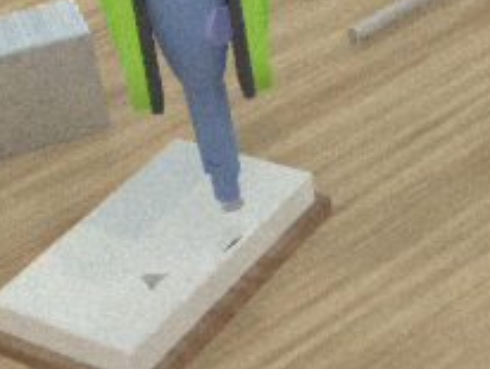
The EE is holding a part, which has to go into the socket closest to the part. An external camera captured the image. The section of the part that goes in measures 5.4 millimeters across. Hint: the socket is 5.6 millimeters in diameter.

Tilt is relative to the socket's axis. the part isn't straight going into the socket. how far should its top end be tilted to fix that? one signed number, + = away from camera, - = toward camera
-2°
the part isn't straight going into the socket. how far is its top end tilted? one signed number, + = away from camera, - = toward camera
+2°
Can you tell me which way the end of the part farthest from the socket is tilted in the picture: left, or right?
Left
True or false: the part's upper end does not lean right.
true
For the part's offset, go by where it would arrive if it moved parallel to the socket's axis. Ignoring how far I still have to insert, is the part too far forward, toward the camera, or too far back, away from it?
It's too far forward.
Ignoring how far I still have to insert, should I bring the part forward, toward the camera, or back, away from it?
I should bring it back.
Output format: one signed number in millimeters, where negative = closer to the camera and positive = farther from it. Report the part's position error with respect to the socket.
-5.4
